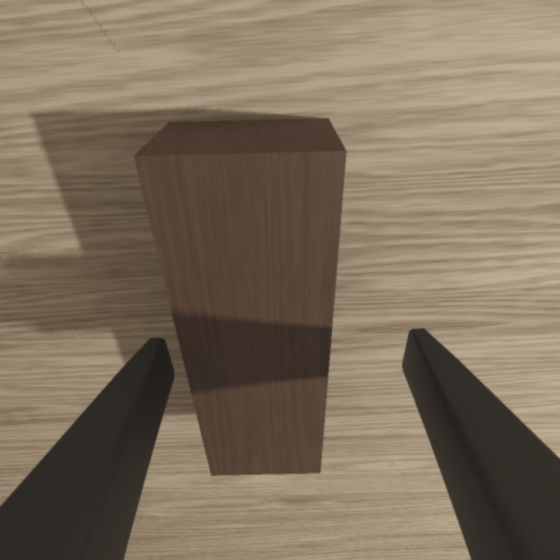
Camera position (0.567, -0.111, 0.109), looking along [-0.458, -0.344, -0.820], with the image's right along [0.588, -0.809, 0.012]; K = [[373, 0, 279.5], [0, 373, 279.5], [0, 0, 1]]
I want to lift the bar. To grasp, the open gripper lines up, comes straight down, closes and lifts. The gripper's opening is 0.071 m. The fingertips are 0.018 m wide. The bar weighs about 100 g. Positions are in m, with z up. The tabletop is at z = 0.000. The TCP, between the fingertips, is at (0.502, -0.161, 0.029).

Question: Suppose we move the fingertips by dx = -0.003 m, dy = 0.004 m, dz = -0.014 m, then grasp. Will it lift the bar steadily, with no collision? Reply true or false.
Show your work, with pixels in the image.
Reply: Open fingertips: (163, 325) and (376, 317)
Their height above the table: 0.015 m
Way in: clear.
The fingers overlap it by 0.016 m from their tips.
Width at the pads: 0.043 m
Once gripped, the pads press on it head-on.
Weight: about 100 g
Center of mass: (258, 330), 0.004 m horizontally from the middle of where it's gripped
The pads can hold that.
Answer: true
